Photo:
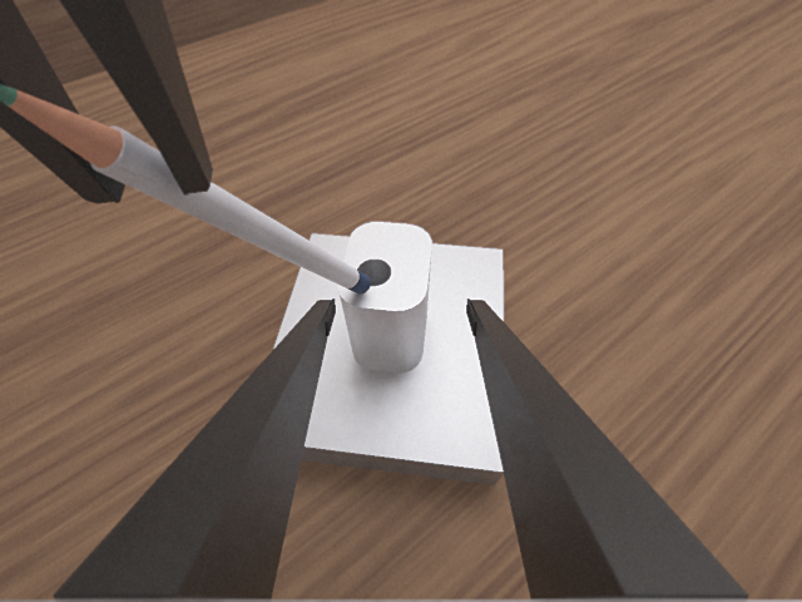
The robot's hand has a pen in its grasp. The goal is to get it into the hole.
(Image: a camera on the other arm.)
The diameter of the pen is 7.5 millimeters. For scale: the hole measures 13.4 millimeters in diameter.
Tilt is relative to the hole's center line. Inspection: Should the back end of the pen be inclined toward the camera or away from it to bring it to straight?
The back end should be inclined 20.9° away from the camera.
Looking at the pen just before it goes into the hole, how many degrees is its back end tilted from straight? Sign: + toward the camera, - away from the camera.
+20.9°
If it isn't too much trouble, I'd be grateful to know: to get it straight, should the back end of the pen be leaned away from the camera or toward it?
Away
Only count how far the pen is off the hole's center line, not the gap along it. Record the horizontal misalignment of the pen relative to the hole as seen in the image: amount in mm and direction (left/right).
4.9 mm left
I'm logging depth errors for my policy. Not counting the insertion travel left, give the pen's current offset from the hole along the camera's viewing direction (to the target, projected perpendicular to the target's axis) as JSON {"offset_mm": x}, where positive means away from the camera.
{"offset_mm": -7.0}
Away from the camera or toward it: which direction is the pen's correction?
Away from the camera.
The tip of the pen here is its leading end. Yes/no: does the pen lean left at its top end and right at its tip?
yes
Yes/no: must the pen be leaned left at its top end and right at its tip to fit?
no
